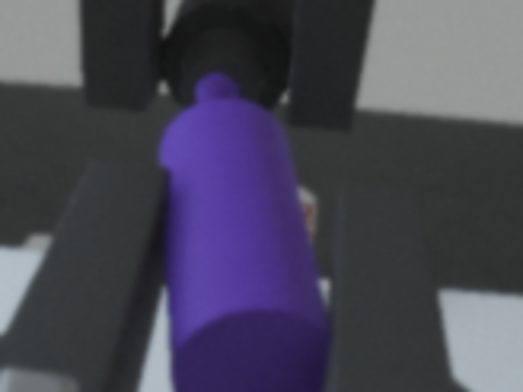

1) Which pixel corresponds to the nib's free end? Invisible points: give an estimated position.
(212, 113)
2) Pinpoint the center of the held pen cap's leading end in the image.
(224, 154)
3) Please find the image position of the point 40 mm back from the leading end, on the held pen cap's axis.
(253, 367)
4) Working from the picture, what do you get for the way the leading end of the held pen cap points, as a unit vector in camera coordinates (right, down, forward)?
[-0.11, -0.54, 0.83]
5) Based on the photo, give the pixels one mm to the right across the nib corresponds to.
7.7
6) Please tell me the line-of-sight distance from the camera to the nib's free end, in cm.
14.1 cm
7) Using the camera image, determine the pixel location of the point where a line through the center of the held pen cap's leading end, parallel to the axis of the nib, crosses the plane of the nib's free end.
(231, 125)
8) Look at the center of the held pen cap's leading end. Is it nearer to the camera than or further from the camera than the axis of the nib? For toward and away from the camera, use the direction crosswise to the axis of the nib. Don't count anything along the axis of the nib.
further
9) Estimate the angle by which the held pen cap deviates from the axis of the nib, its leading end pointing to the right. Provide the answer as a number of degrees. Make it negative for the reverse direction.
-10.2
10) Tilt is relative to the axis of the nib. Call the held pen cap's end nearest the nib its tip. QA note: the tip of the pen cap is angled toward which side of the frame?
Left
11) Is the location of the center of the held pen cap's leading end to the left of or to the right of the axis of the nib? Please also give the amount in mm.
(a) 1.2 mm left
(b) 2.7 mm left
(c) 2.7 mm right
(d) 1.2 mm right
c
